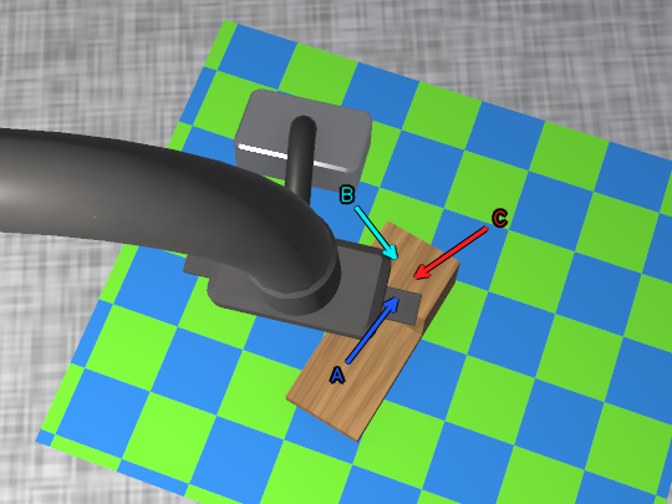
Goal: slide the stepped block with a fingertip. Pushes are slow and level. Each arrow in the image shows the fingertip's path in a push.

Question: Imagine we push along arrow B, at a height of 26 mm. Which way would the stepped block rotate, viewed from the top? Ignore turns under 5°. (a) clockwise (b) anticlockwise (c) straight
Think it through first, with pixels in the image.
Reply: The push goes from (356, 208) to (394, 257).
In the image, it goes mostly down.
The center of mass is at (390, 304).
The push's line passes right of the center of mass.
Pushing down, right of the center of mass, turns it clockwise.
Answer: a
